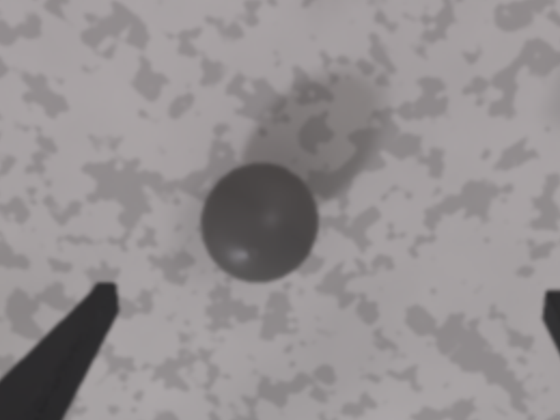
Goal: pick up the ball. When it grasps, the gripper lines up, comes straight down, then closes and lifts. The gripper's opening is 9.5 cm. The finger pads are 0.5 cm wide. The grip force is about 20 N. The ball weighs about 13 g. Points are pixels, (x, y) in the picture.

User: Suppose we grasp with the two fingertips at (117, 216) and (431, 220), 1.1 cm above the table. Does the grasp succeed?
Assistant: Yes.
